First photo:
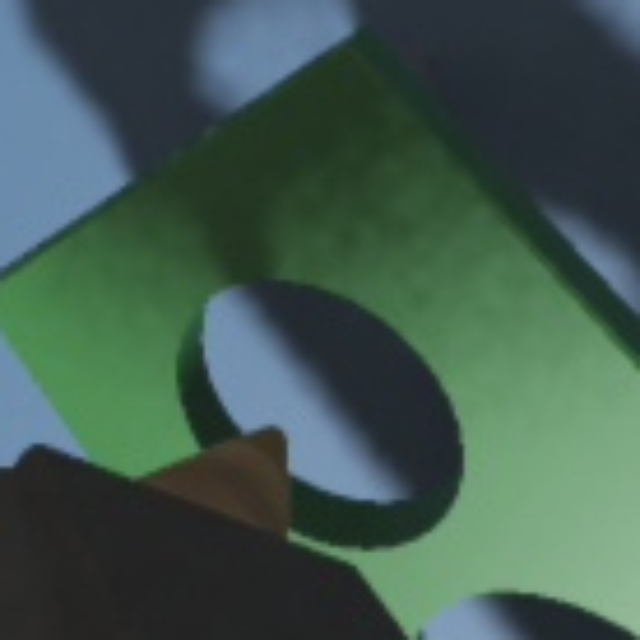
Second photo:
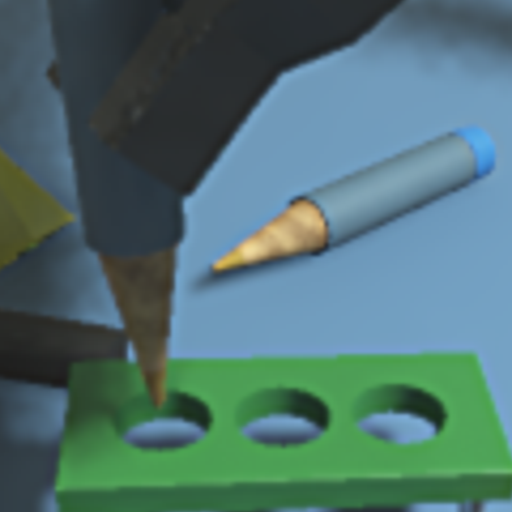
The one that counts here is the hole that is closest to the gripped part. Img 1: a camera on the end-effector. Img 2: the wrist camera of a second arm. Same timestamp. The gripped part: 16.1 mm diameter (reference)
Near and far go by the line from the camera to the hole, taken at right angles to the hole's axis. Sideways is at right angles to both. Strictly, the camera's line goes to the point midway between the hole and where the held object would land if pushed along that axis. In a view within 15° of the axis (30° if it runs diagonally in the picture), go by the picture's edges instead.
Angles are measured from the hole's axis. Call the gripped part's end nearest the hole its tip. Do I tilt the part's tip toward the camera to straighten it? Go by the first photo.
Yes.
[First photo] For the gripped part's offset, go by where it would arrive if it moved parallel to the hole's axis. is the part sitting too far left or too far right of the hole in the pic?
too far left
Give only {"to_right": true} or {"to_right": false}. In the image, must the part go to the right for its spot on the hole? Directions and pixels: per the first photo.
{"to_right": true}
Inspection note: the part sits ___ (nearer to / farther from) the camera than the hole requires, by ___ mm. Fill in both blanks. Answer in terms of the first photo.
Farther from, 0.8 mm
